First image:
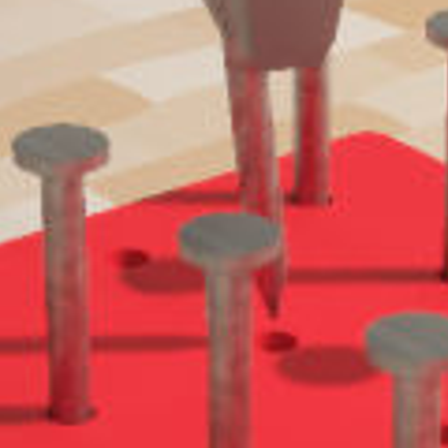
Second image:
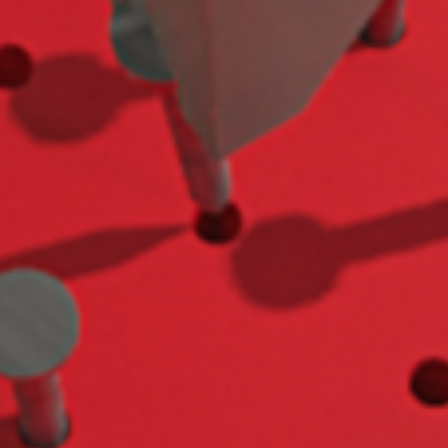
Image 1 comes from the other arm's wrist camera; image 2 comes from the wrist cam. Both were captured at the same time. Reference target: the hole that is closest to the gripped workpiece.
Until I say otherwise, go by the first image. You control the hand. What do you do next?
Swing the gripped workpiece's rear end 5.8° right, pivoting on its tip. Then guide it straight in.
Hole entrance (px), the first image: [274, 341]
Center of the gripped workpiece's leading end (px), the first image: [274, 319]
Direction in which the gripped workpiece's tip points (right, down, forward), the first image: [0.08, 0.84, 0.54]
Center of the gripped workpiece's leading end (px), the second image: [216, 209]
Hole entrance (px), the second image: [216, 221]
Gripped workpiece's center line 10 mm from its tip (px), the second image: [201, 155]
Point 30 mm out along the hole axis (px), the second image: [219, 11]
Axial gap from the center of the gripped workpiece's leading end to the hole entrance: 1.7 mm
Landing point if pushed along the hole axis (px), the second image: [216, 219]
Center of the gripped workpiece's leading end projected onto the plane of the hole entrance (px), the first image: [274, 340]

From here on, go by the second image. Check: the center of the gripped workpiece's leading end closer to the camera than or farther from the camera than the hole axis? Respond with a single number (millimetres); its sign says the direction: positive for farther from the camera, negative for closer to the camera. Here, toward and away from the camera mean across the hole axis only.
+0.1

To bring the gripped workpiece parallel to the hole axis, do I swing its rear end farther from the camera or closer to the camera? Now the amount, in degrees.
2.8° farther

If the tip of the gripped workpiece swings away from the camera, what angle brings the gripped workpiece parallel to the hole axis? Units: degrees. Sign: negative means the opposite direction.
-2.8
